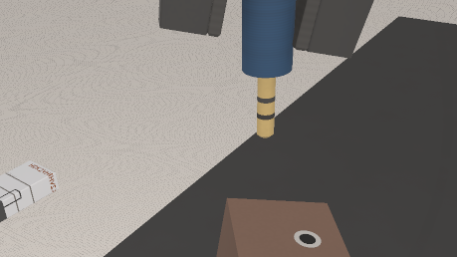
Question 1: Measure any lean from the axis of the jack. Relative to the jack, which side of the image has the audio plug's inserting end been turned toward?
Right

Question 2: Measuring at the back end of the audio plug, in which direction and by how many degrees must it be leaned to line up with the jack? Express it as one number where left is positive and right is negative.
-9°

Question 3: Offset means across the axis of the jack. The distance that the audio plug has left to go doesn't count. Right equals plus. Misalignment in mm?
-14.4 mm

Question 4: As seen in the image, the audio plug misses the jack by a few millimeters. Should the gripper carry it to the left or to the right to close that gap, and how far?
To the right, 14.4 mm

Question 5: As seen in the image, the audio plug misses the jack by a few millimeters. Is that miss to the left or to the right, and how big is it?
To the left, 14.4 mm
